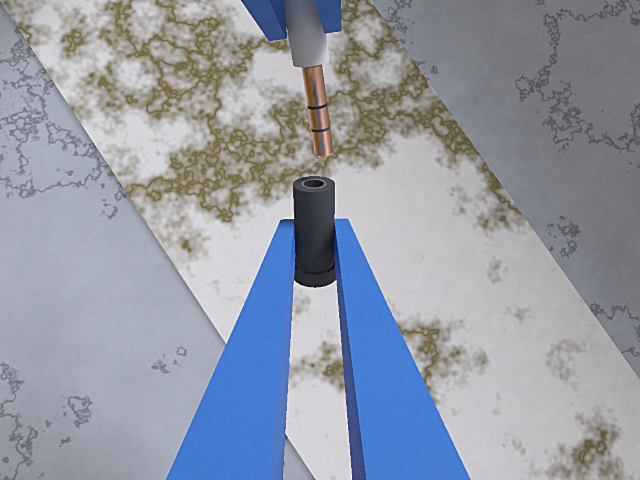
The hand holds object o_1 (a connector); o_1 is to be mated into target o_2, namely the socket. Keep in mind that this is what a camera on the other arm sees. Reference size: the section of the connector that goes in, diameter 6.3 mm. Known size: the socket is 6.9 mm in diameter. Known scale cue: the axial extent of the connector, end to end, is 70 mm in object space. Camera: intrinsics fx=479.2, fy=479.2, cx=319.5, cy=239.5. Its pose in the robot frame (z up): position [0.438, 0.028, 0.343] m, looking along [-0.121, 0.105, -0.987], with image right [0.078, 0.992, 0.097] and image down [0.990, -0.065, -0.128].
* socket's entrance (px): (313, 183)
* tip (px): (324, 154)
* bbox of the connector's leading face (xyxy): [318, 151, 331, 157]
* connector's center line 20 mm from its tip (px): (315, 95)
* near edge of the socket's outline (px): (313, 187)
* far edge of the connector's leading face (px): (324, 152)
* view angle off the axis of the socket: 68 degrees
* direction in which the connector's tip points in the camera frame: [0.14, 0.83, 0.54]
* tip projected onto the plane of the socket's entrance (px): (324, 180)
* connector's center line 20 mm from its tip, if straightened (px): (324, 93)
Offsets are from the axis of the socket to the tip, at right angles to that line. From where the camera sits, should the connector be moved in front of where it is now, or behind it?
in front
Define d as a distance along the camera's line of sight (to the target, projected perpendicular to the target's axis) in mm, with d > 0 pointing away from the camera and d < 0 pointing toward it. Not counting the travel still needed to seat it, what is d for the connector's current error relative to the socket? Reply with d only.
2.7
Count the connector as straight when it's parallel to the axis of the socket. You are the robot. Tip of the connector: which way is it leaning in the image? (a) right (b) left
a
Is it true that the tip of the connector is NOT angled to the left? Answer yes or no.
yes
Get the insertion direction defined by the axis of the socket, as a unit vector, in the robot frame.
[0.81, 0.00, -0.59]
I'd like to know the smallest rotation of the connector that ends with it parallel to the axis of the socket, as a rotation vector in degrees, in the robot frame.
[-5, -3, -7]
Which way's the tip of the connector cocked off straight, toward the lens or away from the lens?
Away
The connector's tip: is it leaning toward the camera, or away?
away
